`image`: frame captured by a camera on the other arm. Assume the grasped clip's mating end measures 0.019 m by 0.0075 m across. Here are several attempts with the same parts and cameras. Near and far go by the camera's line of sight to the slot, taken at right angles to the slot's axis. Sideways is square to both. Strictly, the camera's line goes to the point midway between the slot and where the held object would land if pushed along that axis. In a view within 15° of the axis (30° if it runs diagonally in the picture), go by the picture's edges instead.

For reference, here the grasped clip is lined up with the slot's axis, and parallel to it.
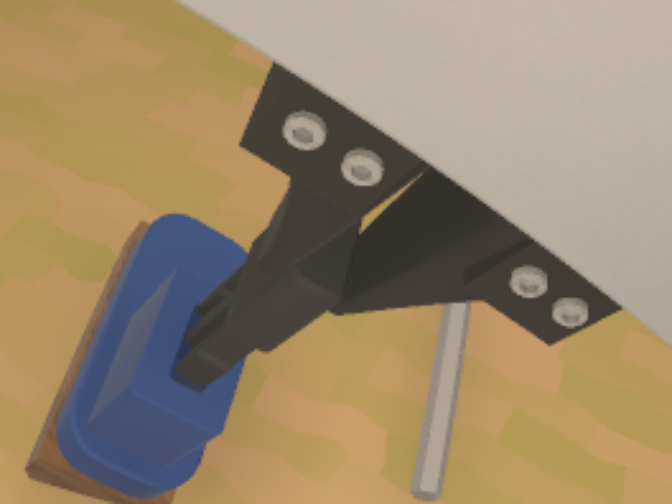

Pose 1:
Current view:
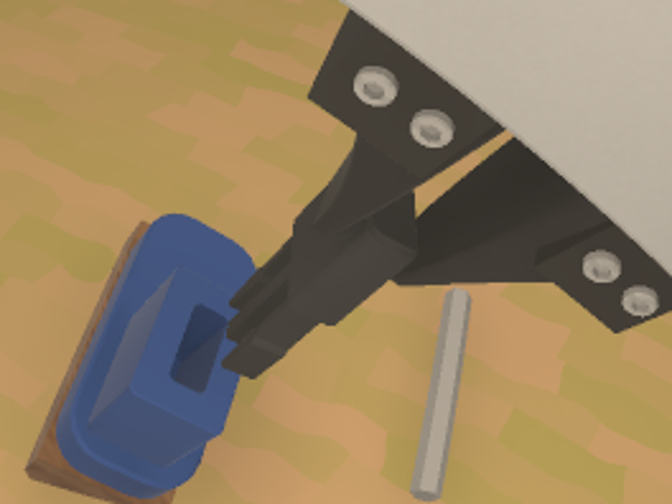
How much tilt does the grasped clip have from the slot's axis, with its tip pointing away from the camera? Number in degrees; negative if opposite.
-7
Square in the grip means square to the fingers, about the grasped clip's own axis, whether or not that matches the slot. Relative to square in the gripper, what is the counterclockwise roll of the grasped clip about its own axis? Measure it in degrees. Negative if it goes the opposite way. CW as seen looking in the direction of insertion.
10
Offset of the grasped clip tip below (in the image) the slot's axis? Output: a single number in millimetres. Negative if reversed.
4
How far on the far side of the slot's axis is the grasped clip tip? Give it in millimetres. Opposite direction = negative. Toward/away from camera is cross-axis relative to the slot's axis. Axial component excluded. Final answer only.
2
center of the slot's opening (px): (199, 347)
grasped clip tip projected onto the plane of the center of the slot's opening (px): (217, 357)

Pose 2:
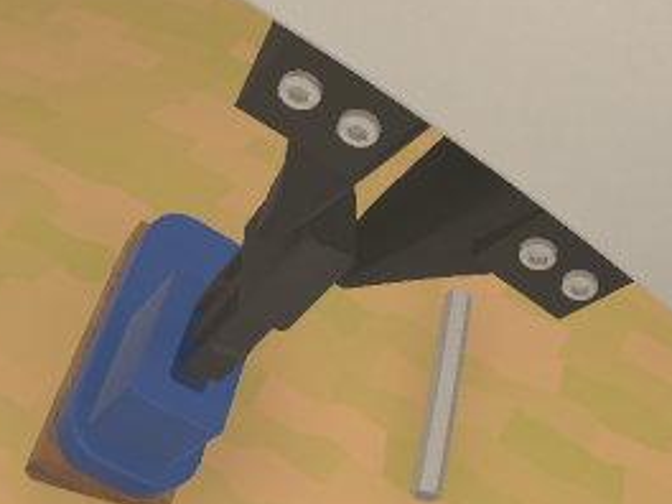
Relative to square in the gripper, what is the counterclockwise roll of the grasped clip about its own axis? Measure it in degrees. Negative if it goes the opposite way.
10
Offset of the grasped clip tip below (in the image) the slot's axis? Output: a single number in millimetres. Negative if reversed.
0
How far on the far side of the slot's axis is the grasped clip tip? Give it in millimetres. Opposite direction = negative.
0
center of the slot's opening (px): (199, 347)
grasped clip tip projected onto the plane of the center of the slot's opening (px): (199, 348)

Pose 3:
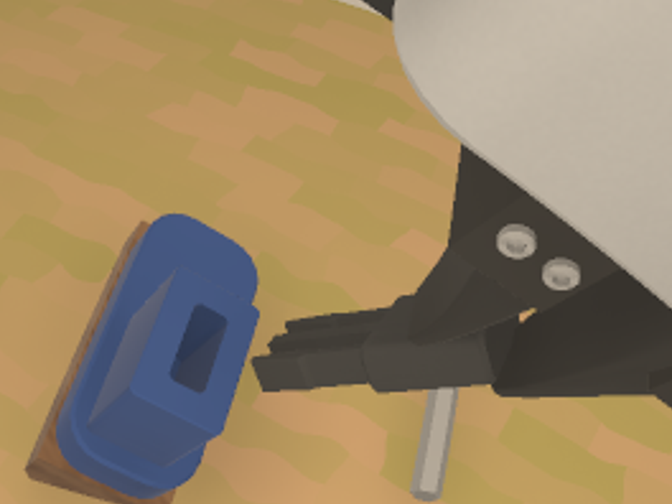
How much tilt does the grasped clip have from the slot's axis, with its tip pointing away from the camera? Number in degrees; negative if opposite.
-13
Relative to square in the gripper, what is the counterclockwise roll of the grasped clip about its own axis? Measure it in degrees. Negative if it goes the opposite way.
-26
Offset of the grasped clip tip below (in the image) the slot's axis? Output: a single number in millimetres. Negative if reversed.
11
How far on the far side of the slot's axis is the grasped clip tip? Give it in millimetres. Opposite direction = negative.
7
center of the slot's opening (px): (199, 347)
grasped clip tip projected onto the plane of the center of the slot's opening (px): (253, 371)

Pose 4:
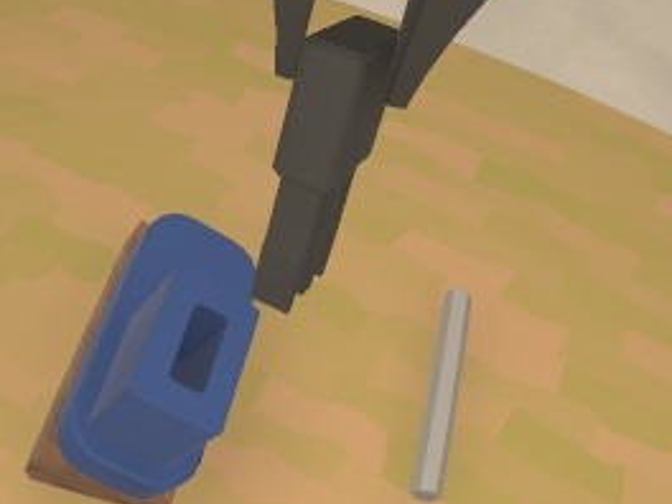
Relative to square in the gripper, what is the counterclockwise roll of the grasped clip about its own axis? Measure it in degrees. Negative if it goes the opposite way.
-19
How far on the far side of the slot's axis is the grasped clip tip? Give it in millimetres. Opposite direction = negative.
4
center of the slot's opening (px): (199, 347)
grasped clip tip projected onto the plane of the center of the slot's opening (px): (215, 343)

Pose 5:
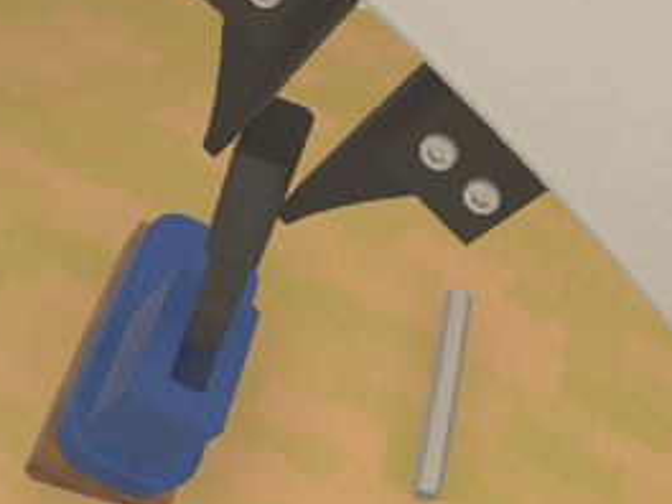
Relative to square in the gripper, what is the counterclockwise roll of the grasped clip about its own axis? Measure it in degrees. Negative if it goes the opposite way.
11
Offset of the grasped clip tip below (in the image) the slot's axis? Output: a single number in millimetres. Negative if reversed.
-3
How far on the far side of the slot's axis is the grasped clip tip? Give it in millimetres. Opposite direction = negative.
5
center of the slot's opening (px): (199, 347)
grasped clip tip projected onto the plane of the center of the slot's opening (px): (205, 324)
